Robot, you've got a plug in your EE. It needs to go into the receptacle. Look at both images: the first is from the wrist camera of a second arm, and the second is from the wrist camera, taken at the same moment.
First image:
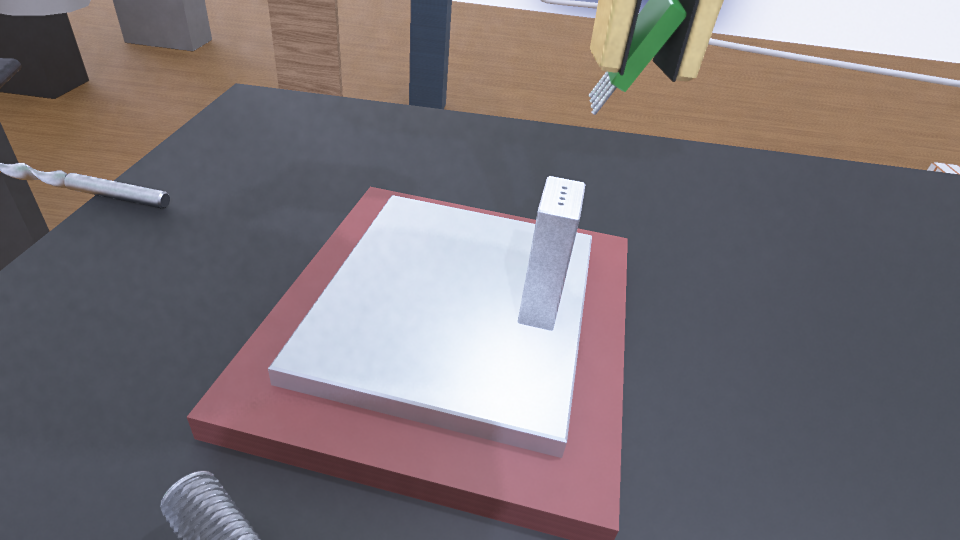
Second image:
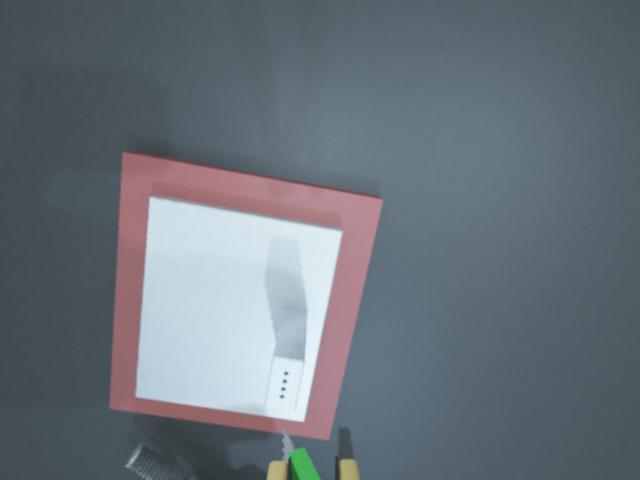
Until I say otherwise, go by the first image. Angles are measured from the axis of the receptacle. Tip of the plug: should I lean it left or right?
Right.

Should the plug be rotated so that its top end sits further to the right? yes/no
no

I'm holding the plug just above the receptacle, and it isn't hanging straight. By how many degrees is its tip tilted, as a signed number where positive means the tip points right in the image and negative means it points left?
-25°

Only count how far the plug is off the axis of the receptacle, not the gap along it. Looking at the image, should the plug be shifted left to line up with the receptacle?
Yes

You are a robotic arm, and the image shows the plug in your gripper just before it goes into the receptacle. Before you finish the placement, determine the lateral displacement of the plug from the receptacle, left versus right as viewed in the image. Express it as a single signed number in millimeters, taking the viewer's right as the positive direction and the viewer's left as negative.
+1.9 mm
